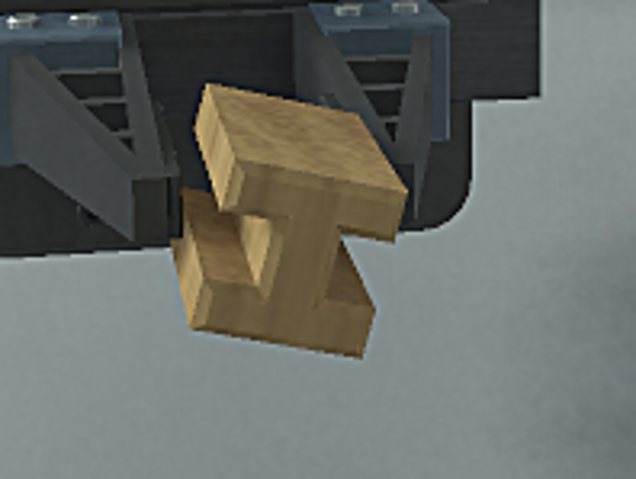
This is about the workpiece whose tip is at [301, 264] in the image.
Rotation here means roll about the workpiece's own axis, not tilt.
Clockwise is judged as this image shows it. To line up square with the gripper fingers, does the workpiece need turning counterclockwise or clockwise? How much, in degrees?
counterclockwise, 15°

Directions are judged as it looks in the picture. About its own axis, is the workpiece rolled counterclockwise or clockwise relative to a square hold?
clockwise

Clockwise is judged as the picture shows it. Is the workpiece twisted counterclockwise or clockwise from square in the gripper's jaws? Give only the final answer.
clockwise

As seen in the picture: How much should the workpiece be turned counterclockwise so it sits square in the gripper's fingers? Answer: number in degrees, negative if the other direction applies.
+15
